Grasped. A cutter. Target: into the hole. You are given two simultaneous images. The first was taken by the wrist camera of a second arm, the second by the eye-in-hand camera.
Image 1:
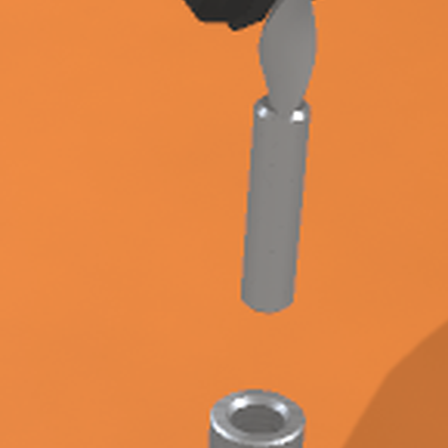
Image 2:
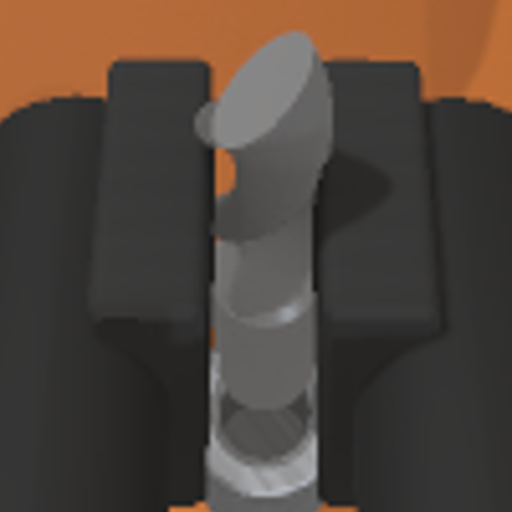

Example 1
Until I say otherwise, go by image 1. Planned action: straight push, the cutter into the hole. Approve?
Yes. It's lined up and straight, so push it straight in.
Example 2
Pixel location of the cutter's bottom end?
[266, 301]
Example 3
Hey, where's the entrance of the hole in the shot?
[257, 415]
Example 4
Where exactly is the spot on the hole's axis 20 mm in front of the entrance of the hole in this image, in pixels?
[267, 296]
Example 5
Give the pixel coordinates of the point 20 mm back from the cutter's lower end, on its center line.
[277, 171]
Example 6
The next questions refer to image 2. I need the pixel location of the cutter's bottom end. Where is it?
[265, 363]
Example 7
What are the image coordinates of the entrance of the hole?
[265, 410]
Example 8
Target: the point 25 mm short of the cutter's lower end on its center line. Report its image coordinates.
[265, 285]
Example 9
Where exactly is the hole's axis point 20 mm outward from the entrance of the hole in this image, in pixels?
[265, 360]
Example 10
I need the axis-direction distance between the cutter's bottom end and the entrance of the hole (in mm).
19.1
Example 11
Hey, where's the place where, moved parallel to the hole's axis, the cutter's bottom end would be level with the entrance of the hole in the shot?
[265, 410]
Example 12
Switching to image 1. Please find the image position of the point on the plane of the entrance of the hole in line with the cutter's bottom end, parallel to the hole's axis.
[257, 415]
